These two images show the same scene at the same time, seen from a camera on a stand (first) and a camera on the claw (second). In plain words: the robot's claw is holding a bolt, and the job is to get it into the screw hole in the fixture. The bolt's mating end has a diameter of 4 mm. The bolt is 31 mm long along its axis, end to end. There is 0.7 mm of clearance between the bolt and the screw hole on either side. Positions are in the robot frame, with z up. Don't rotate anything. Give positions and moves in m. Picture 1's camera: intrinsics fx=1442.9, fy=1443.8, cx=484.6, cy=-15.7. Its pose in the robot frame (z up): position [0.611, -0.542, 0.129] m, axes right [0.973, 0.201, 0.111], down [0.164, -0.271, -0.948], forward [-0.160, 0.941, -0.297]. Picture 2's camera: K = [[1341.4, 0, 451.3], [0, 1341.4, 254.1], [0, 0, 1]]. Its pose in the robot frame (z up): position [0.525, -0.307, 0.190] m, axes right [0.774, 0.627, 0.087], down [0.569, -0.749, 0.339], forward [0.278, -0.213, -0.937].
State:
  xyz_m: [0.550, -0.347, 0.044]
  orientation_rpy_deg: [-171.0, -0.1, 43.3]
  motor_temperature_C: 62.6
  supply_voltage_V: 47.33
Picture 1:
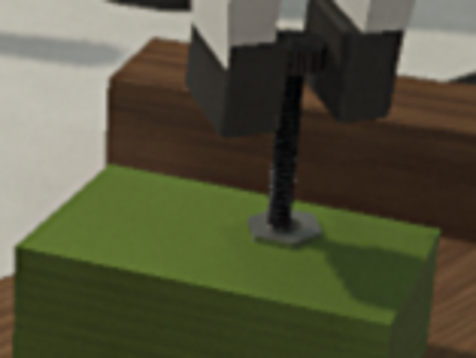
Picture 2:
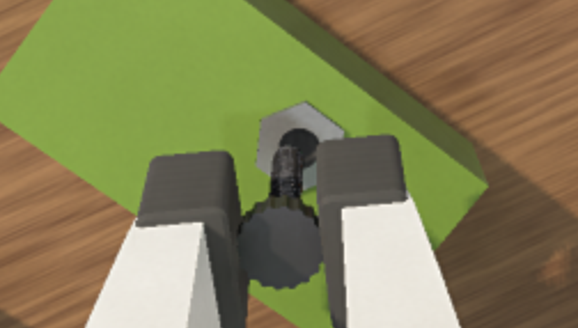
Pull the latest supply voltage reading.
47.33 V

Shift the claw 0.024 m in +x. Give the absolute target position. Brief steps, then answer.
Now at [0.550, -0.347, 0.044]
Move by [0.024, 0.000, 0.000]
x: 0.550 + 0.024 = 0.574
y: -0.347 + 0.000 = -0.347
z: 0.044 + 0.000 = 0.044
So: [0.574, -0.347, 0.044]

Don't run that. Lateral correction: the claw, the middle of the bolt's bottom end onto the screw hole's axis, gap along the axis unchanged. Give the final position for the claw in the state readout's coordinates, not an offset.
[0.550, -0.345, 0.044]
